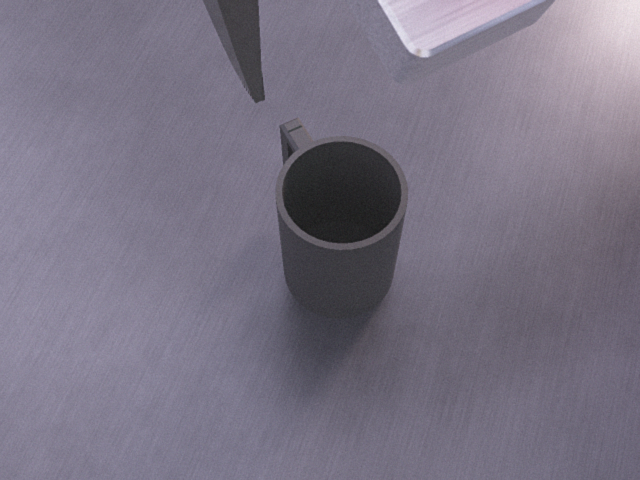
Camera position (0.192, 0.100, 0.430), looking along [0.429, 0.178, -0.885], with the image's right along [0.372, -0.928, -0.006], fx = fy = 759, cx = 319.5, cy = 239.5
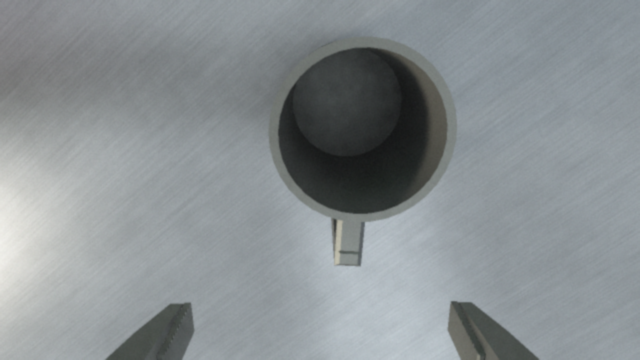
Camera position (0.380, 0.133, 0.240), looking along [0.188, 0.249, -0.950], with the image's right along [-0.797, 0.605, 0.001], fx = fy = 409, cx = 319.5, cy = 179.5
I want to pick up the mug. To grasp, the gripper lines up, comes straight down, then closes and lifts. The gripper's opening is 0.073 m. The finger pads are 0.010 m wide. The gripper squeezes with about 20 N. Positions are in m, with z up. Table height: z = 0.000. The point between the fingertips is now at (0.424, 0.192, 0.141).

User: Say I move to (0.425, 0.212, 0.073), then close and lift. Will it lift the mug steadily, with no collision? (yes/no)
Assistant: yes
